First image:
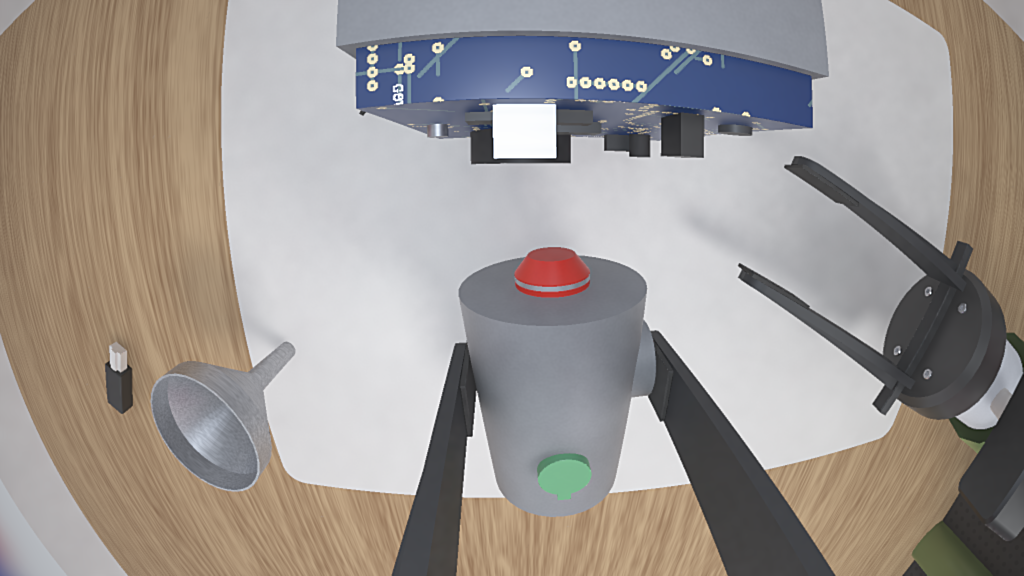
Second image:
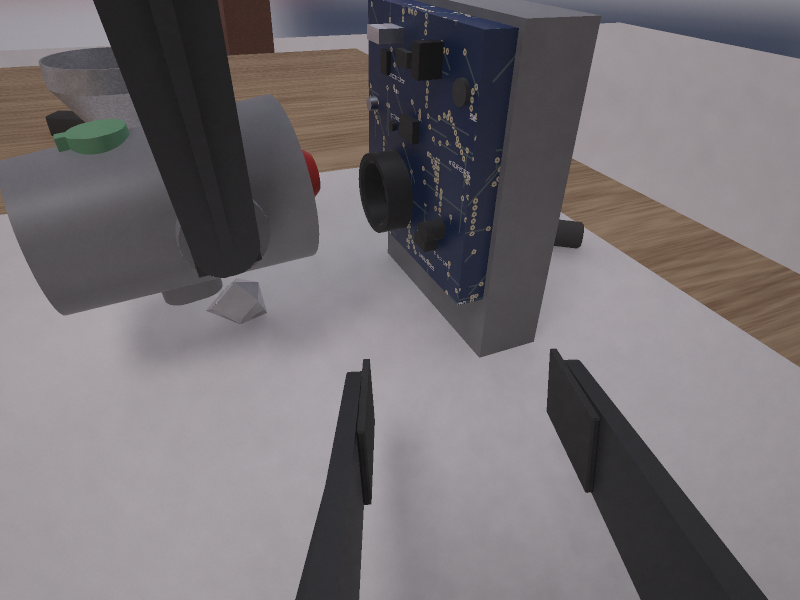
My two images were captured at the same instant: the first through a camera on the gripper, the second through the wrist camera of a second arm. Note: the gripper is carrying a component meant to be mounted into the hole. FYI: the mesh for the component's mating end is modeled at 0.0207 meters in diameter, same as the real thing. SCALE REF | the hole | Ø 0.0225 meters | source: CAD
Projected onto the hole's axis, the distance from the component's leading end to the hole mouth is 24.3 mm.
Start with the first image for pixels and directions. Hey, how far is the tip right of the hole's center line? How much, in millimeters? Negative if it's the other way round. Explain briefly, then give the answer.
Tip at (551, 253), hole at (520, 163)
Gap along the axis ≈ 24.3 mm
Pushed straight in, it lands at (551, 162)
Its miss has a component of 30.9 px right
Scale that way ≈ 3.63 px/mm
Offset = 30.9 / 3.63 = 8.5 mm
Final answer: +8.5
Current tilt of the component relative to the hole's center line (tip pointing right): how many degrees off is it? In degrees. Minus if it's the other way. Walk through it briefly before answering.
Tip at (551, 253)
50 mm back along its center line: (555, 403)
If it were straight, that would be at (548, 411)
The difference has a component of 7.3 px right
At about 3.15 px/mm, that's 7.3 / 3.15 = 2.3 mm
Its tail end leans asin(2.3 / 50) = 3° that way, so its tip points left
Final answer: -3
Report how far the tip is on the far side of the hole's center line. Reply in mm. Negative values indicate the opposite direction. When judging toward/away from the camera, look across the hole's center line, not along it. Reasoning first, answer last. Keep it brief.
The first image: tip at (551, 253), hole at (520, 163)
The second image: tip at (313, 172), hole at (372, 193)
Let g be the gap along the axis, d the offset away from the first image's camera, and s the offset to the right in the first image
s ≈ 8.5 mm
In the first image it looks 24.2 mm out along the axis: 1.0 g = 24.2
In the second image it looks -9.8 mm across the axis (down is positive): 0.93 d + 0.36 s = -9.8
Solving: g = 24.2 mm, d = -13.8 mm
Final answer: -13.8
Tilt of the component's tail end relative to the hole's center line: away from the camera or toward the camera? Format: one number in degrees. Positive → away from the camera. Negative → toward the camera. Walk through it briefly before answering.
If it were straight, the component would be seen about 102° from end-on
It's seen about 107° from end-on
Its tail end leans 107 - 102 = 5° away from the camera, so its tip points toward the camera
Final answer: +5
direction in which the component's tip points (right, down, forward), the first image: [-0.07, -0.93, -0.37]
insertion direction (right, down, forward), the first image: [-0.01, -0.96, -0.29]
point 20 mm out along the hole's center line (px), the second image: (320, 202)
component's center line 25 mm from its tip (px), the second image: (237, 190)
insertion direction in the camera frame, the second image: [0.91, -0.22, 0.36]
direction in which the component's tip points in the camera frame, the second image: [0.89, -0.31, 0.35]
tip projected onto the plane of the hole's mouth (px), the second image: (381, 163)
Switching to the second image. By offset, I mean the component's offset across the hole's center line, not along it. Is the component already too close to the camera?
Yes
